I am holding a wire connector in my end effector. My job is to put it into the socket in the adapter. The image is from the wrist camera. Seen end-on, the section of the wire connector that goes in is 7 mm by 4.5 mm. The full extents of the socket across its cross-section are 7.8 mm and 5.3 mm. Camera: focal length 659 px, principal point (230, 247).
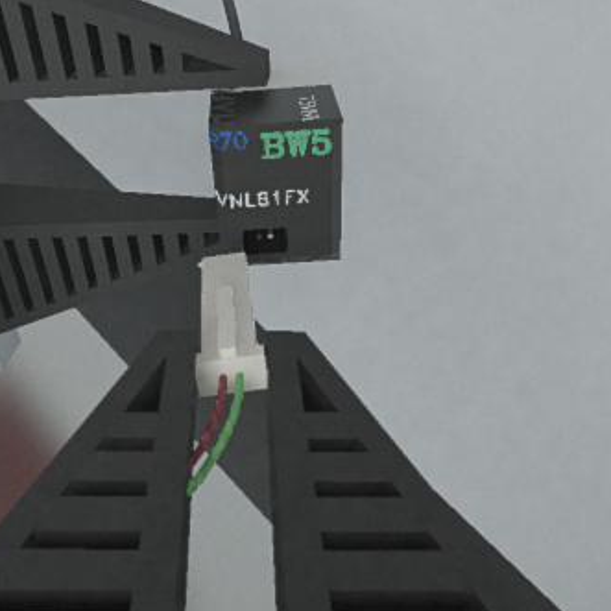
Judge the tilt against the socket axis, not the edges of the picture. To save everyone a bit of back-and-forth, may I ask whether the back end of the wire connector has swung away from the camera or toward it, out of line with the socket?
Toward
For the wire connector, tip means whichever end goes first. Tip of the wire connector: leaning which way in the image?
Left
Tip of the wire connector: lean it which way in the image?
Right
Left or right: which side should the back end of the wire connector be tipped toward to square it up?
Left
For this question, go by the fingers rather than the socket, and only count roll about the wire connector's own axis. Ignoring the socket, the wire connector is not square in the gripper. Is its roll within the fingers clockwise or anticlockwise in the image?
Anticlockwise
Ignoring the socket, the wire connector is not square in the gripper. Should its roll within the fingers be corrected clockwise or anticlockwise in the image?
Clockwise
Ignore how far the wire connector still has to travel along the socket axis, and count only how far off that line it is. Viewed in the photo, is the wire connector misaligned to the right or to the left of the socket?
Left
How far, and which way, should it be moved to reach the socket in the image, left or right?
6.8 mm right
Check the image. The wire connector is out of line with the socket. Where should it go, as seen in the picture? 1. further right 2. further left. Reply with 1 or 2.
1
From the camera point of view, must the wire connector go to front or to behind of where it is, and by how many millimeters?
To behind, 2.1 mm
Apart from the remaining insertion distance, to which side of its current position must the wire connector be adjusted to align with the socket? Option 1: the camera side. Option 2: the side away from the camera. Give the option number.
2
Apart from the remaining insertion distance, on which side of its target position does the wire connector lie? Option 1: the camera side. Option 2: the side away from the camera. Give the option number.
1
